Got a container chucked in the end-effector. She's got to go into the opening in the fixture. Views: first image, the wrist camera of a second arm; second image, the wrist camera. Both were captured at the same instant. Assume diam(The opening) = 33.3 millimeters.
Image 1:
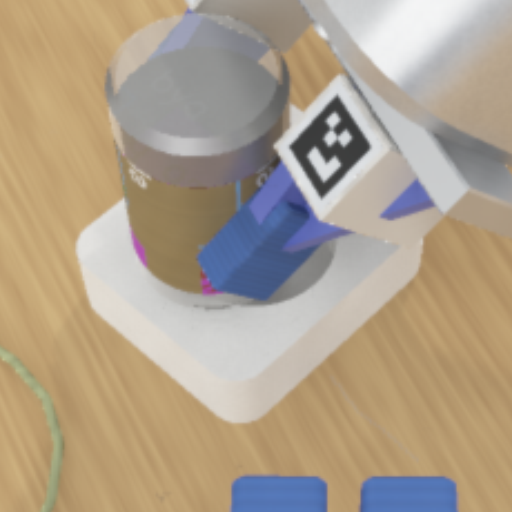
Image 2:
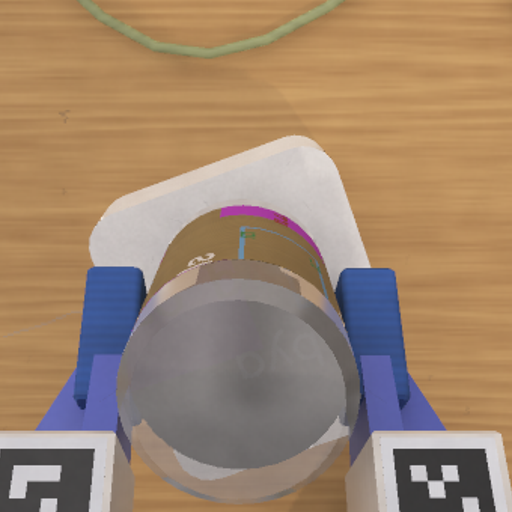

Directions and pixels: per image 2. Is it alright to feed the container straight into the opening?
Not yet. Tilt the container's back end 2 degrees right, pivoting on its leading end. Shift the container 9 mm farther from the camera. Then slide it straight in.
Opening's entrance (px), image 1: (254, 237)
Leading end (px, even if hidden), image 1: (212, 249)
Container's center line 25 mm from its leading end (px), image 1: (206, 172)
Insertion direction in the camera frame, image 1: [-0.02, 0.50, 0.87]
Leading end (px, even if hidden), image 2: (243, 275)
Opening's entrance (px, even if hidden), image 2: (244, 318)
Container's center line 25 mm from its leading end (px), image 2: (241, 324)
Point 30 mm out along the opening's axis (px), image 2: (248, 387)
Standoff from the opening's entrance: 2 mm
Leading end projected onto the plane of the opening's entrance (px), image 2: (243, 272)
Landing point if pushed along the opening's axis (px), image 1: (213, 254)
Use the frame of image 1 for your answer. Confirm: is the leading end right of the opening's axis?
No
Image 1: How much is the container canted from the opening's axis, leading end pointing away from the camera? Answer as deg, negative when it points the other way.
2
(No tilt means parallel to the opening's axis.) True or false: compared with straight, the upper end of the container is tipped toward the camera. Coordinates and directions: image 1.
True
